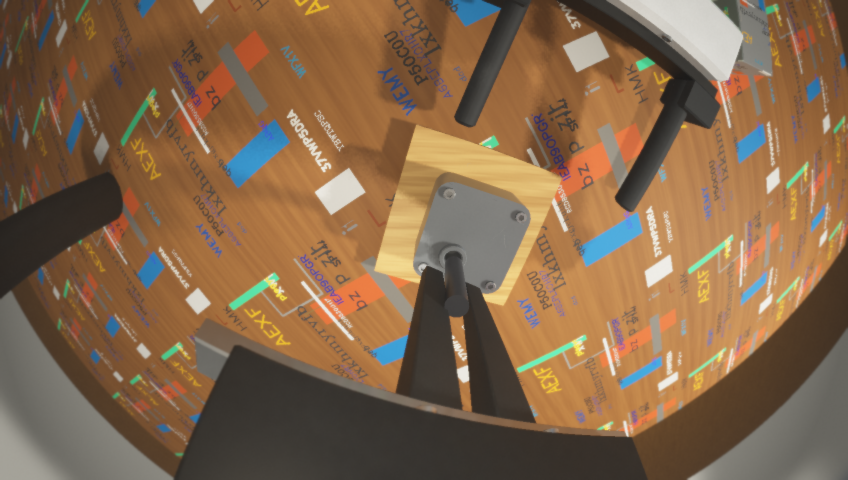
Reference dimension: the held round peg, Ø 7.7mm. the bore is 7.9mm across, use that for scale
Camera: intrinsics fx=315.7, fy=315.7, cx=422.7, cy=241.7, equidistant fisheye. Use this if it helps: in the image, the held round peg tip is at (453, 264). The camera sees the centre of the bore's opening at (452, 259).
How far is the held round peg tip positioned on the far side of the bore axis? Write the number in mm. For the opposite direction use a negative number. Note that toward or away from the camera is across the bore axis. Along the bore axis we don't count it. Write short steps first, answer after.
Tip at (453, 264), bore at (452, 259)
Gap along the axis ≈ 5.2 mm
Pushed straight in, it lands at (452, 259)
Its miss has a component of 0.0 px to the near side
Scale that way ≈ 1.97 px/mm
Offset = 0.0 / 1.97 = 0.0 mm
So: 0.0
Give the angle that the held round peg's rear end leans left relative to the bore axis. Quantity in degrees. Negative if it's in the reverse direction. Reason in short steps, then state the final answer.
Tip at (453, 264)
30 mm back along its center line: (455, 289)
If it were straight, that would be at (458, 303)
The difference has a component of 1.4 px left
At about 2.84 px/mm, that's 1.4 / 2.84 = 0.5 mm
Its rear end leans asin(0.5 / 30) = 1° that way, so its tip points right
So: 1
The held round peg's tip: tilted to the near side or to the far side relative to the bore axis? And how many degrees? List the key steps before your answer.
Tip at (453, 264)
30 mm back along its center line: (455, 289)
If it were straight, that would be at (458, 303)
The difference has a component of 13.3 px to the near side
At about 2.35 px/mm, that's 13.3 / 2.35 = 5.7 mm
Its rear end leans asin(5.7 / 30) = 11° that way, so its tip points to the far side
So: far side, 11°
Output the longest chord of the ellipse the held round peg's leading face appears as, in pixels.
17 px
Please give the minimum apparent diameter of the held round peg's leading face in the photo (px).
17 px
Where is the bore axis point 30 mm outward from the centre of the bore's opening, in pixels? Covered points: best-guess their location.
(457, 295)
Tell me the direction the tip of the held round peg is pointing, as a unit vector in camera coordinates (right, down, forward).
[0.07, -0.22, 0.97]
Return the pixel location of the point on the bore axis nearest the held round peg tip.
(453, 264)
